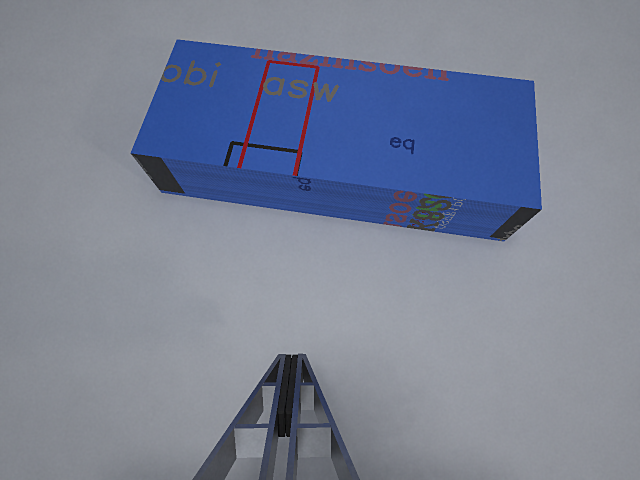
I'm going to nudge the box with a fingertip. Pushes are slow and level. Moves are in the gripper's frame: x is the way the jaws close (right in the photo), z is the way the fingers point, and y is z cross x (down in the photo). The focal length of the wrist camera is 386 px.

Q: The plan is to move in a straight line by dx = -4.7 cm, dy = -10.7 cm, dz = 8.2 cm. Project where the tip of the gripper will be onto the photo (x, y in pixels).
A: (198, 67)

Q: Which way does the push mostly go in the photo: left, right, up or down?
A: up

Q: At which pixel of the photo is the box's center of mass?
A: (338, 139)

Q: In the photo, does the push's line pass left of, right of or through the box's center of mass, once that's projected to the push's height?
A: Left of it

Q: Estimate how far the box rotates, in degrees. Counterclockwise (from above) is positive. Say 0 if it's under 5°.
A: -30
